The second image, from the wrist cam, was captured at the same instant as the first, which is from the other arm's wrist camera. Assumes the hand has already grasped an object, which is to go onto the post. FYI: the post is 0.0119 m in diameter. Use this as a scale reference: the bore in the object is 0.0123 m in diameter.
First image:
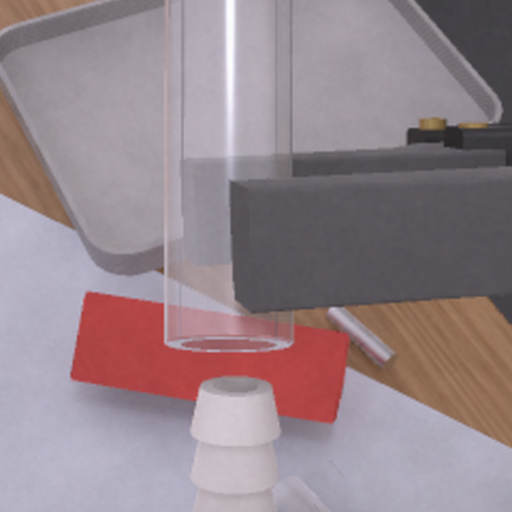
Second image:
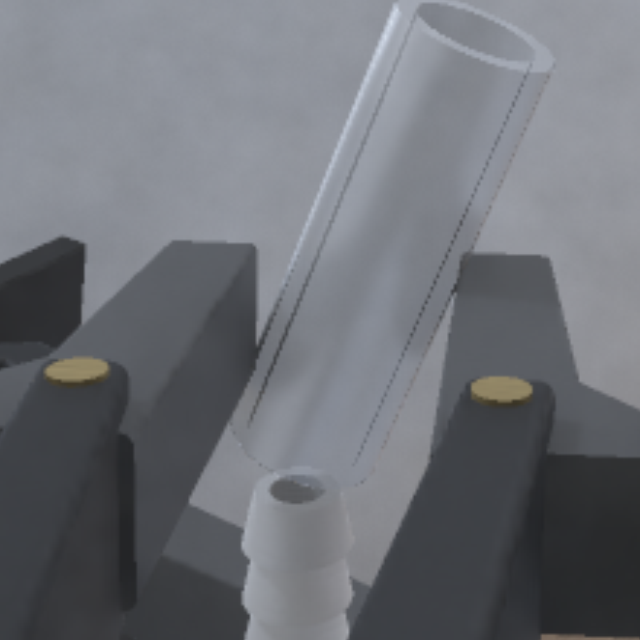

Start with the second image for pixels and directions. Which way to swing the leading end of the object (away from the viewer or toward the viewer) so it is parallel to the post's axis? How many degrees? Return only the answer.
toward, 8°
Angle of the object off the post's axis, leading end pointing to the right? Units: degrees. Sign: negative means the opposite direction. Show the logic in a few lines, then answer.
Leading end at (303, 439)
30 mm back along its center line: (405, 198)
If it were straight, that would be at (303, 168)
The difference has a component of 100.7 px to the right
At about 9.99 px/mm, that's 100.7 / 9.99 = 10.1 mm
Its back end leans asin(10.1 / 30) = 20° that way, so its leading end points to the left
=> -20
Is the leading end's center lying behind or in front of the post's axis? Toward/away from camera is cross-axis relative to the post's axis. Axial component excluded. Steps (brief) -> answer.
The second image: leading end at (303, 439), post at (297, 489)
The first image: leading end at (228, 345), post at (236, 386)
Let g be the gap along the axis, d the offset away from the second image's camera, and s the offset to the right in the second image
s ≈ 0.6 mm
In the second image it looks 5.1 mm out along the axis: 0.87 g + 0.49 d = 5.1
In the first image it looks -1.0 mm across the axis (right is positive): -0.92 d - 0.39 s = -1.0
Solving: g = 5.4 mm, d = 0.8 mm
=> behind
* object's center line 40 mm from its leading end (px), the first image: (228, 38)
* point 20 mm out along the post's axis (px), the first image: (237, 230)
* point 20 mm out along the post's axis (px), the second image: (297, 313)
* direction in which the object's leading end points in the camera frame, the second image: [-0.37, 0.88, 0.31]
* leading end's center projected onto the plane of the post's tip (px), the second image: (303, 485)
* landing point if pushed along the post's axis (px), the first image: (228, 385)
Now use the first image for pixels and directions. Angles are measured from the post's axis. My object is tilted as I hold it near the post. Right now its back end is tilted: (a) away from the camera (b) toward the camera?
a
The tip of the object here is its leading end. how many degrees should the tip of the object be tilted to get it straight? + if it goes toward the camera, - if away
-21°
